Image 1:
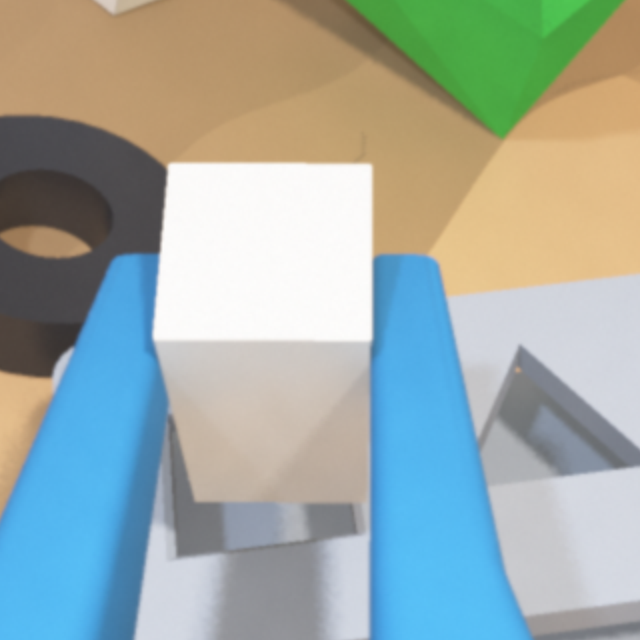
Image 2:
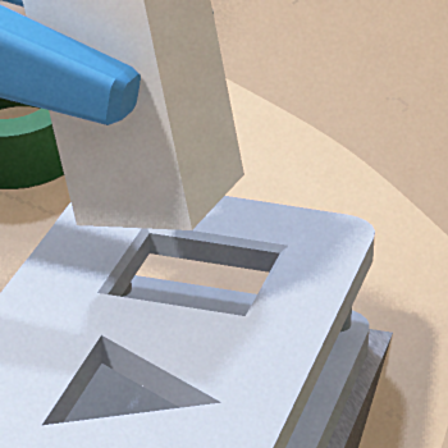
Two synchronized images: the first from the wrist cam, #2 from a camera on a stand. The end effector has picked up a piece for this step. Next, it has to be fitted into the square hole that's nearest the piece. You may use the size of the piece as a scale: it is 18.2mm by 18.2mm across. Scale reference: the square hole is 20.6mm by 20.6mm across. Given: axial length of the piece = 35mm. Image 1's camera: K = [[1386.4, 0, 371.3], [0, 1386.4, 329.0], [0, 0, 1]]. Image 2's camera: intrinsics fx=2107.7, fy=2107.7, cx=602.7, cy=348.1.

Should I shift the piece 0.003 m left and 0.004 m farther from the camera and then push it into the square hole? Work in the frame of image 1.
No. Tilt the piece's tail end 11 degrees farther from the camera, pivoting on its tip. Twist it 8 degrees counterclockwise, as seen from its tail end. Then make that move, and guide it straight in.
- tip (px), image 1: [284, 425]
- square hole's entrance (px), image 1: [258, 466]
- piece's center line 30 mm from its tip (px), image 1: [269, 278]
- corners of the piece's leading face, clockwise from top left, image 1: [205, 351], [367, 352], [367, 502], [195, 502]
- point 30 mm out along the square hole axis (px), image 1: [234, 293]
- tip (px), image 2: [161, 199]
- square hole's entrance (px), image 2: [195, 268]
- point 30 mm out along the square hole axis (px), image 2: [197, 84]
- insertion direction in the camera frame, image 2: [-0.11, 0.85, 0.51]
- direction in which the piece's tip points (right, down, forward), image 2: [0.09, 0.86, 0.49]
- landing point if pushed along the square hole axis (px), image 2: [161, 275]
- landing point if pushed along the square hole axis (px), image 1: [291, 491]
